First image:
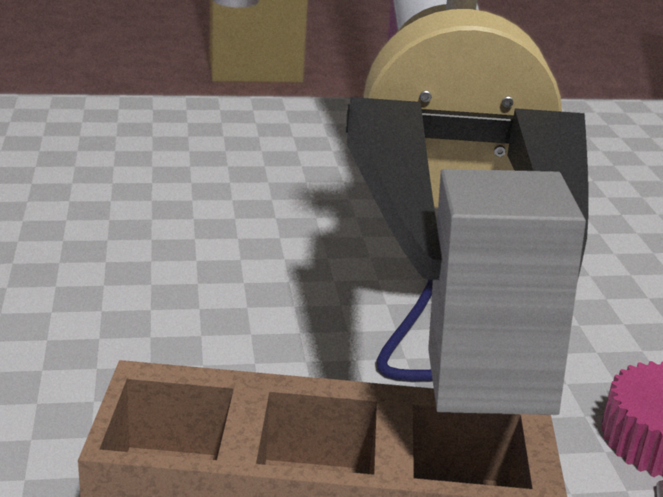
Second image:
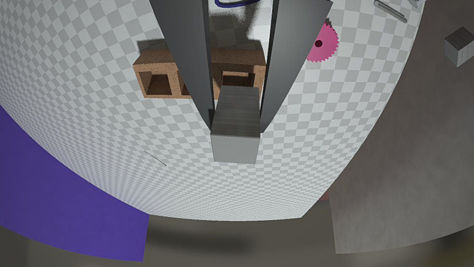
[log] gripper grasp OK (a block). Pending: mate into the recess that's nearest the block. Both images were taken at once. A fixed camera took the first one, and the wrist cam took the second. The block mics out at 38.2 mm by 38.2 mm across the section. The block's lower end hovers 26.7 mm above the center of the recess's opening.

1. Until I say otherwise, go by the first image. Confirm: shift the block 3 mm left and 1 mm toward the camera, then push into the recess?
No. Swing the block's back end 3° right and 4° toward the camera, pivoting on its leading end. Roll it 3° clockwise, as seen from its back end. Then make that move, and guide it straight in.
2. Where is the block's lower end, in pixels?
[490, 381]
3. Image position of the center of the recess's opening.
[469, 444]
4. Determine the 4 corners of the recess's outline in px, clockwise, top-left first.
[412, 404], [520, 414], [532, 489], [413, 478]
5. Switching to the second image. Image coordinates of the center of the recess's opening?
[237, 85]
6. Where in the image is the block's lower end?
[239, 100]
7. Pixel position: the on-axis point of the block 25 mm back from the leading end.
[238, 116]
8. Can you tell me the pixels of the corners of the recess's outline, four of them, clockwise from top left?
[220, 71], [255, 73], [251, 98], [220, 96]
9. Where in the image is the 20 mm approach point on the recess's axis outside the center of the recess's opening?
[236, 96]
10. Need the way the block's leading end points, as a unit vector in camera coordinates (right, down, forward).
[0.07, -0.75, 0.66]
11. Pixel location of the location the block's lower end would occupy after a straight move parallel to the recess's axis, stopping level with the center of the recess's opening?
[239, 85]
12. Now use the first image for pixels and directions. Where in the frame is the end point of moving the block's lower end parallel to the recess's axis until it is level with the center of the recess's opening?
[479, 444]
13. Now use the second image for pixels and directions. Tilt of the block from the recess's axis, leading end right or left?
Right
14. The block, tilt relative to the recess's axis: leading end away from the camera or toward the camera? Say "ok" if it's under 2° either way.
Away
